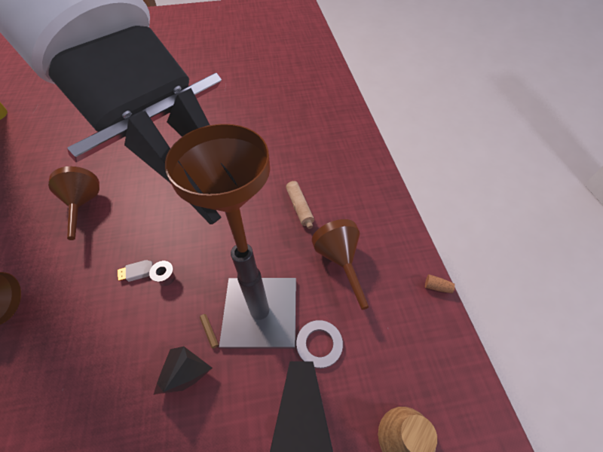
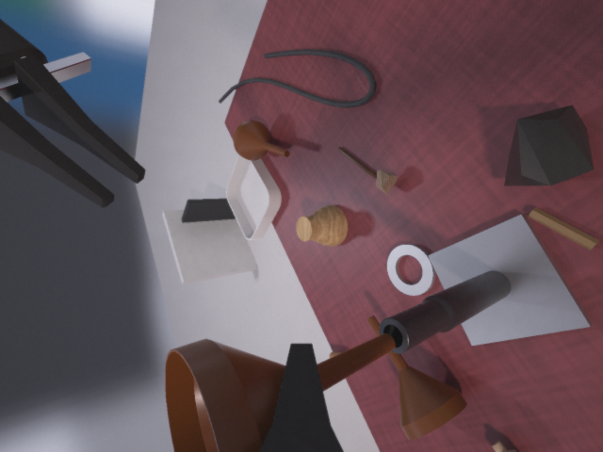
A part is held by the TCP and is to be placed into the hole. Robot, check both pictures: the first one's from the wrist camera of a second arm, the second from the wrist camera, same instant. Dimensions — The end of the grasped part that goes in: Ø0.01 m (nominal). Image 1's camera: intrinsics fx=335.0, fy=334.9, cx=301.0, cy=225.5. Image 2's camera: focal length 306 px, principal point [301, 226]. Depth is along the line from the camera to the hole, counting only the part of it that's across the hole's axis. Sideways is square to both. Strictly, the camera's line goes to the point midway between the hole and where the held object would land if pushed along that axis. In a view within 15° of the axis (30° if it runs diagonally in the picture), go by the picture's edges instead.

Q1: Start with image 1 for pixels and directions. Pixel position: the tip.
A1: [242, 247]

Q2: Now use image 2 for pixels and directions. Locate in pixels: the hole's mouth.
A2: [392, 336]

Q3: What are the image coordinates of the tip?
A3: [388, 341]

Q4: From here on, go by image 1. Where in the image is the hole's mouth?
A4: [241, 251]

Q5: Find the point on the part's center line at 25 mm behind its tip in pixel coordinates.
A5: [237, 229]

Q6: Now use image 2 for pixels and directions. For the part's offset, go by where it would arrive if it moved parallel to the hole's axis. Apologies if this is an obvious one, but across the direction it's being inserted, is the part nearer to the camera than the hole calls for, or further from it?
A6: further

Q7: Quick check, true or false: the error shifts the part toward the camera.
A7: False

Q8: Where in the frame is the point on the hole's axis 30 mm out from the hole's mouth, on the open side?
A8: [349, 357]

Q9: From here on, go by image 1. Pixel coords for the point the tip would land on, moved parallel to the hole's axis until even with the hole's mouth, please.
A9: [243, 250]

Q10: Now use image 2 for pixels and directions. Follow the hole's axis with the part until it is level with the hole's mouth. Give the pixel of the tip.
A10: [392, 339]

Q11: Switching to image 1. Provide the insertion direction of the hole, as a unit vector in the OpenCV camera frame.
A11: [0.01, 0.57, 0.82]

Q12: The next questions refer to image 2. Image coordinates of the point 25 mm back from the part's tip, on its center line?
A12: [351, 360]

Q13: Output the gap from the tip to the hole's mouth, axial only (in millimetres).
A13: 3.3

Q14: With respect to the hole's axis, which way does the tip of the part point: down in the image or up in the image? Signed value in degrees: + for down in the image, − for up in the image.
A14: 0

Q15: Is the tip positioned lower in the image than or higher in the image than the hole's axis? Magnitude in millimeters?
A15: 1.3 mm lower

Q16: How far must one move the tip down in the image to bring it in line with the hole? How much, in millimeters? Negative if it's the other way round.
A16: -1.3

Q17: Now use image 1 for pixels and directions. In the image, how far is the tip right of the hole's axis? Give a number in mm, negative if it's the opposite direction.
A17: 1.8

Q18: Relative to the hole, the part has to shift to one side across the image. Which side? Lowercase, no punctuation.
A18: left
